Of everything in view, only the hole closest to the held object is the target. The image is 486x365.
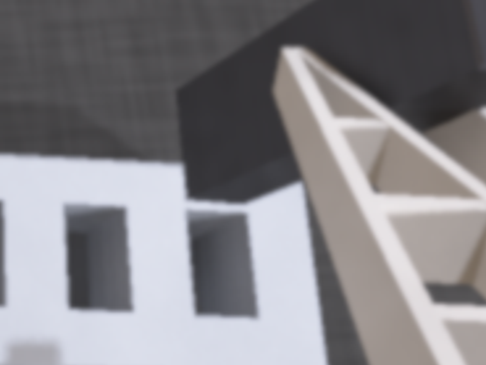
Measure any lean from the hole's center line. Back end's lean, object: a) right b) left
a
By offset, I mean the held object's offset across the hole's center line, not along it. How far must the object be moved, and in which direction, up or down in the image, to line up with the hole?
7.7 mm down
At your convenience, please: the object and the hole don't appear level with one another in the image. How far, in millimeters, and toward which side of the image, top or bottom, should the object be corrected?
Toward the bottom, 7.7 mm
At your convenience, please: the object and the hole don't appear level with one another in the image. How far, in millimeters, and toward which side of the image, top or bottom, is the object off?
Toward the top, 7.7 mm
